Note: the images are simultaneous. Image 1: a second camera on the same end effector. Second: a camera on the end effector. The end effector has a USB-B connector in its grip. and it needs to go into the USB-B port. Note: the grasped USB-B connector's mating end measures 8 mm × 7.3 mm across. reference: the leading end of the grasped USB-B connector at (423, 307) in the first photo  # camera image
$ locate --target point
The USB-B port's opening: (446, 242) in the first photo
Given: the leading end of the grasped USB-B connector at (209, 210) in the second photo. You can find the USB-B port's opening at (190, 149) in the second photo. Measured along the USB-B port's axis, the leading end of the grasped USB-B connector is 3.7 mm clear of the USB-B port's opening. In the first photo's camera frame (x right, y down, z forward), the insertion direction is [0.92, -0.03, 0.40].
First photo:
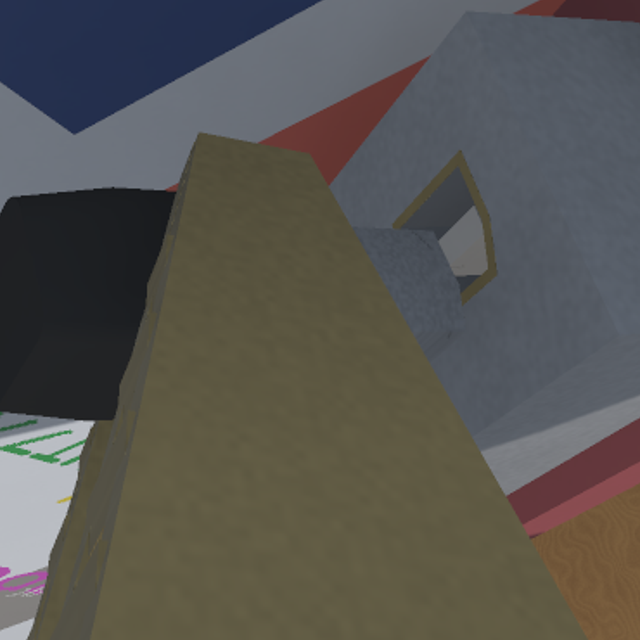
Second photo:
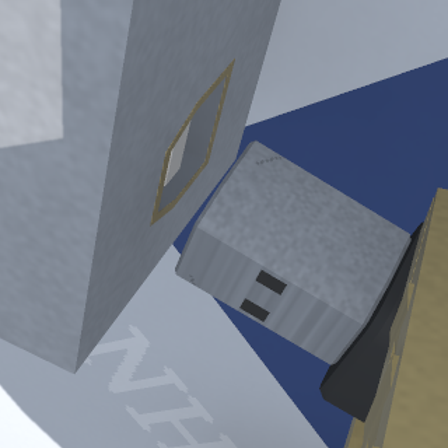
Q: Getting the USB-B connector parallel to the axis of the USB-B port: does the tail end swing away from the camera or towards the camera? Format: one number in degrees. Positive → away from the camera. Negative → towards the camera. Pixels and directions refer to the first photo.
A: 6.0
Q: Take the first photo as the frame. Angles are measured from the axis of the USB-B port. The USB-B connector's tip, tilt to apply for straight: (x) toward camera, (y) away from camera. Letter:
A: x
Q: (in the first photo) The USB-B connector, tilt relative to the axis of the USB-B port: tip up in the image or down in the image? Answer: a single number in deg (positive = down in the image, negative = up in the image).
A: 3.4
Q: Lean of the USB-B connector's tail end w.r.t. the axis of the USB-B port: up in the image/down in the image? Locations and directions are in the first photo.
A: up
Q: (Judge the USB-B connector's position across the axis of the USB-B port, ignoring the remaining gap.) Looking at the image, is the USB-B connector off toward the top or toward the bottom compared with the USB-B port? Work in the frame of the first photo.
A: It's off toward the bottom of the image.
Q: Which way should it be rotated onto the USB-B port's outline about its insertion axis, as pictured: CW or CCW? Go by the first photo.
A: CW
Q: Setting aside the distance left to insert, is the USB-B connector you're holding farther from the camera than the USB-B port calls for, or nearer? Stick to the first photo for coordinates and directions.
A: Nearer
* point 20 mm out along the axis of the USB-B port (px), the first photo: (194, 252)
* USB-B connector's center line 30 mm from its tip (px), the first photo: (13, 305)
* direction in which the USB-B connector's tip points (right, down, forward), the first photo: [0.87, 0.04, 0.49]
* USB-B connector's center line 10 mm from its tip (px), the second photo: (343, 290)
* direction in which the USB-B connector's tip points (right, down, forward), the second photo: [-0.85, -0.51, -0.12]
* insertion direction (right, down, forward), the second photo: [-0.90, -0.44, -0.03]
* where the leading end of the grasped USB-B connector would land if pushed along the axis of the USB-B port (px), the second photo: (158, 185)
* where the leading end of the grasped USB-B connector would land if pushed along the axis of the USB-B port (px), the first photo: (466, 304)
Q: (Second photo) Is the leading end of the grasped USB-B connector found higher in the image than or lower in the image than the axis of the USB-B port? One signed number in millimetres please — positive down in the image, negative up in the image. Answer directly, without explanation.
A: 3.0
